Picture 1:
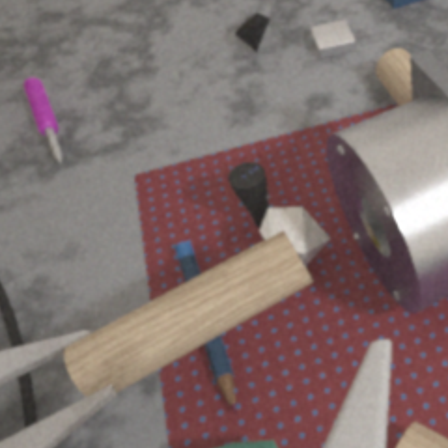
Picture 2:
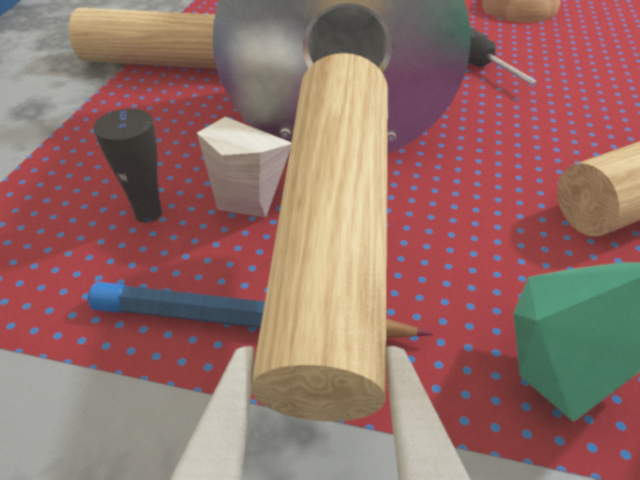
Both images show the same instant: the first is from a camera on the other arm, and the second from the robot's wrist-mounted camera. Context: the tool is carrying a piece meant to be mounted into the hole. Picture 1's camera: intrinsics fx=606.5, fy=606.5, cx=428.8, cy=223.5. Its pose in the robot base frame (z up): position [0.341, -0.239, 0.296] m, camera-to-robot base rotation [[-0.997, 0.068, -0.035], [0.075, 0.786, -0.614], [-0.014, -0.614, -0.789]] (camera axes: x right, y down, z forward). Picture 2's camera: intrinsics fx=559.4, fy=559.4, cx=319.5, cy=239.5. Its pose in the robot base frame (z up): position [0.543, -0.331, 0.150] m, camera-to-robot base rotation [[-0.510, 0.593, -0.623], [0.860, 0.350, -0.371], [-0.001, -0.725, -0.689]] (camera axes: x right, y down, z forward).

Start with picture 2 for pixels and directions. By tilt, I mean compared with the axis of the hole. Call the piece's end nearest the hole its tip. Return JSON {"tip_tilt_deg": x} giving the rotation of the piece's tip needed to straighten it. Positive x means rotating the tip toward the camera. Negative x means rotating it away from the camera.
{"tip_tilt_deg": -8}

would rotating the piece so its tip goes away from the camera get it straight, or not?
yes

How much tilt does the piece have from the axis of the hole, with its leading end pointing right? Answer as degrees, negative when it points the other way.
1

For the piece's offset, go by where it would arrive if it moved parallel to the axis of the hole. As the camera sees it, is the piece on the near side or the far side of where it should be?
the near side

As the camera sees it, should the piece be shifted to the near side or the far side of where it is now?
the far side
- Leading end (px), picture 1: (298, 256)
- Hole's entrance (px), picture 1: (372, 225)
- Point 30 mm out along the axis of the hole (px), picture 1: (318, 251)
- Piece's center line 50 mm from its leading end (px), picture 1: (202, 309)
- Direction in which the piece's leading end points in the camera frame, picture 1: [0.85, -0.48, 0.20]
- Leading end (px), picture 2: (344, 91)
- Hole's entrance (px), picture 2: (347, 48)
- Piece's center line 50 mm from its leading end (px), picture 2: (334, 202)
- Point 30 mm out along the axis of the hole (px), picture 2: (344, 86)
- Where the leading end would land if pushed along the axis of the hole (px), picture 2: (347, 40)
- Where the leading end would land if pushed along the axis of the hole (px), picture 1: (372, 221)

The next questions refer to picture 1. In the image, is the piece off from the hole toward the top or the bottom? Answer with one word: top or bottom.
top

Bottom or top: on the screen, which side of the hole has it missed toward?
top
